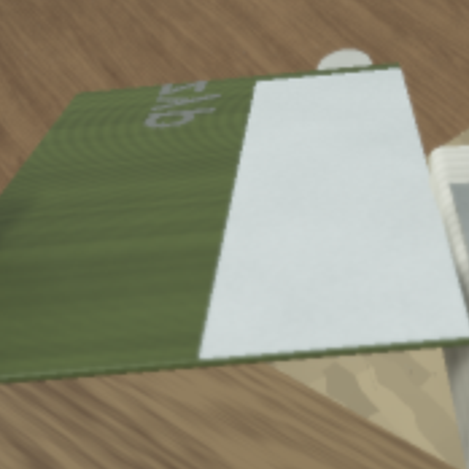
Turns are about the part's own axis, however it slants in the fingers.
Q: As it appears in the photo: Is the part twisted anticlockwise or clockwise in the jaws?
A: anticlockwise

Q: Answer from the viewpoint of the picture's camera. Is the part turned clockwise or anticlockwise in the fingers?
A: anticlockwise

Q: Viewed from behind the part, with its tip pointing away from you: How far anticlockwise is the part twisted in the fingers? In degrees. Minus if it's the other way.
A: 4

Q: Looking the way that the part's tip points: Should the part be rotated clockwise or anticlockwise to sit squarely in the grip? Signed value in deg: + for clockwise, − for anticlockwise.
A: 4
